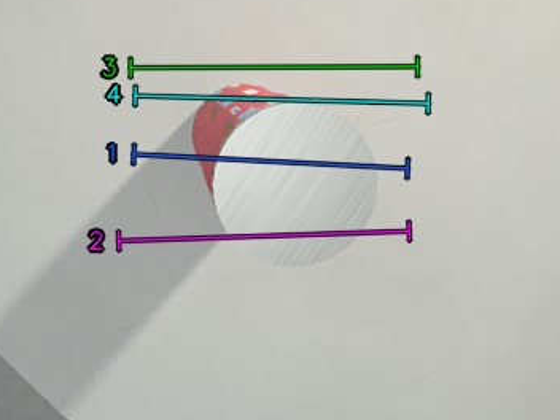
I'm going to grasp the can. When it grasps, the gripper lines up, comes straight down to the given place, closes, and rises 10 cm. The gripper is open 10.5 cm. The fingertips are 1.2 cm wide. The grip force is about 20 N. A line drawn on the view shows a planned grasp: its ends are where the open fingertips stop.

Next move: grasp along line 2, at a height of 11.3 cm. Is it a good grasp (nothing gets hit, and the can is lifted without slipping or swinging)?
No
